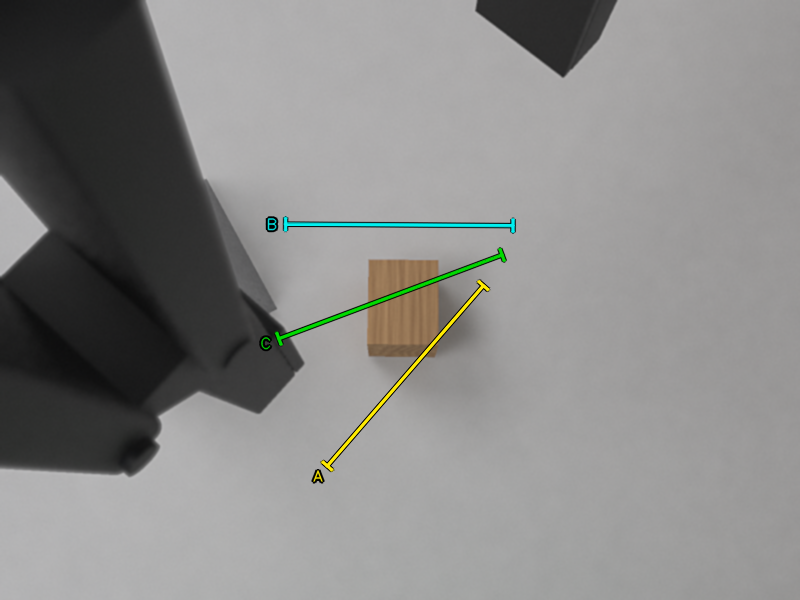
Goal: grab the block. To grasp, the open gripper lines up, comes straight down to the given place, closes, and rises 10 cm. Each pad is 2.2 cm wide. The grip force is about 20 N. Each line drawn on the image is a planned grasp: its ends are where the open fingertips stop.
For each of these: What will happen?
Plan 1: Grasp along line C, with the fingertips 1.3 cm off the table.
It's held firmly, and lifts cleanly.
